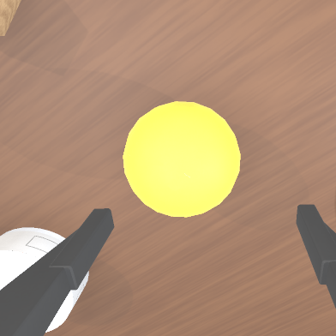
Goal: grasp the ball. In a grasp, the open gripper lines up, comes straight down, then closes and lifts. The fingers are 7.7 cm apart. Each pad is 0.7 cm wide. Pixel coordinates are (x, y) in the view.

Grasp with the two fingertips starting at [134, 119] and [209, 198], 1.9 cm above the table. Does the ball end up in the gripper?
Yes
